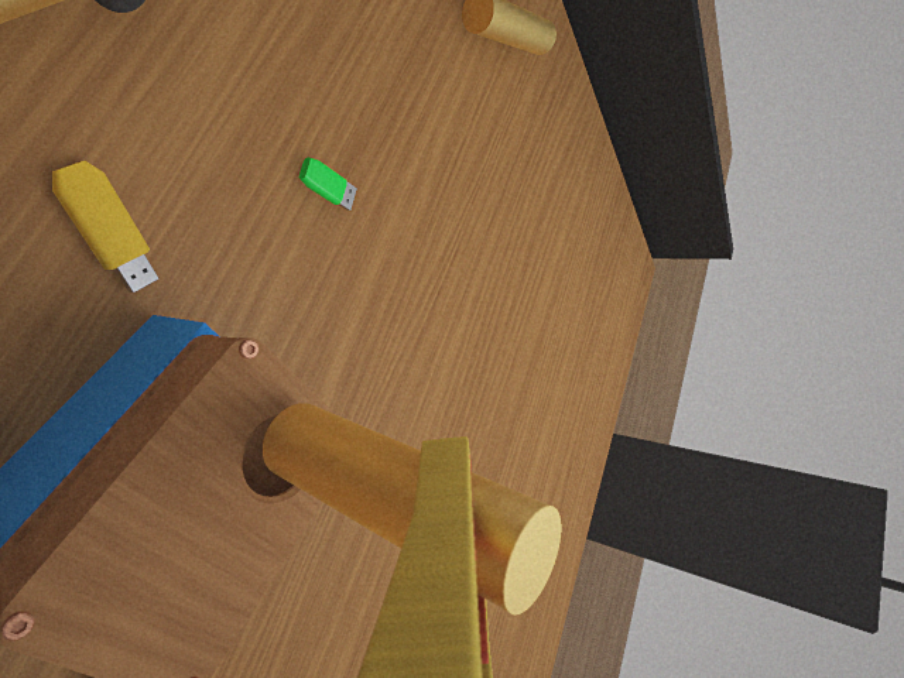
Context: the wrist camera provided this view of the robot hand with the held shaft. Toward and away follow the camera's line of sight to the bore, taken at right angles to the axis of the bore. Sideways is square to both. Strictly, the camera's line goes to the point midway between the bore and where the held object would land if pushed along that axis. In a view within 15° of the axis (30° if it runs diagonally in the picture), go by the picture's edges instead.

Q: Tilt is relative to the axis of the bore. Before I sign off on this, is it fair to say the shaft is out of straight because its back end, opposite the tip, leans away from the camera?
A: Yes

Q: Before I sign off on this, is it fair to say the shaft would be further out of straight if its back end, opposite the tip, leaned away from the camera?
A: Yes

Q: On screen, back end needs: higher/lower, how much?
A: Higher, 7.1°

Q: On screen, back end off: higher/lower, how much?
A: Lower, 7.1°

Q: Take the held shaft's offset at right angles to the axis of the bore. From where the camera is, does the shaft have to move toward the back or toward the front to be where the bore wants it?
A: back

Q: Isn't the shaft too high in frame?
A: Yes
